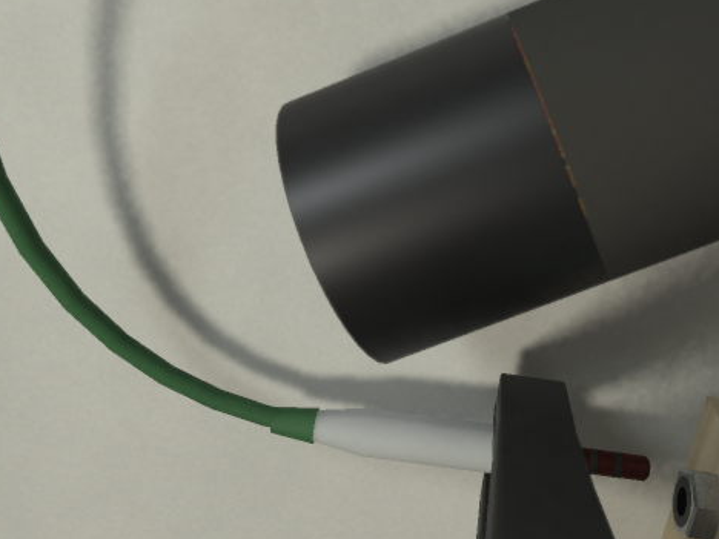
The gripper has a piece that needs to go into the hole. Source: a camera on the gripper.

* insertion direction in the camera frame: [0.98, 0.17, 0.09]
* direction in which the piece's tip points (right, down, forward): [0.99, 0.14, 0.03]
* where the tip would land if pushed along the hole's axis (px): (682, 474)

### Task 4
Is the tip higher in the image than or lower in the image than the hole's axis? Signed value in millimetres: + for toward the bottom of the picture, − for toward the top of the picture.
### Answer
-3.7

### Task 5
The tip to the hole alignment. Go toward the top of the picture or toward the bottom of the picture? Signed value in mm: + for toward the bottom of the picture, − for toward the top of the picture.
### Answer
3.7

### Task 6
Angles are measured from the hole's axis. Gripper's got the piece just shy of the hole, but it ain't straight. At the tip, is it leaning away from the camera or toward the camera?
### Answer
Toward
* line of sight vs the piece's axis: 75°

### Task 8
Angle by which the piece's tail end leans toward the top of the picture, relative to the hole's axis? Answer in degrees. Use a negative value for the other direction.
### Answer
-1
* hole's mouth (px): (682, 501)
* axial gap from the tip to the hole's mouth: 5.2 mm
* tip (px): (647, 468)
